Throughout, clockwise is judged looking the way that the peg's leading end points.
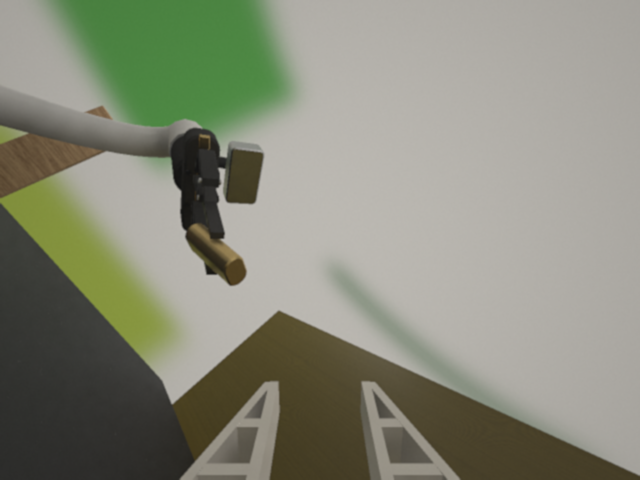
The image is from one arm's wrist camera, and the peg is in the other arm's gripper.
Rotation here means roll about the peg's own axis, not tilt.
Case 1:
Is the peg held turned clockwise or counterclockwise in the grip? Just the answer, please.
Clockwise

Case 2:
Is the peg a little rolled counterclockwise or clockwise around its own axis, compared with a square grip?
Clockwise
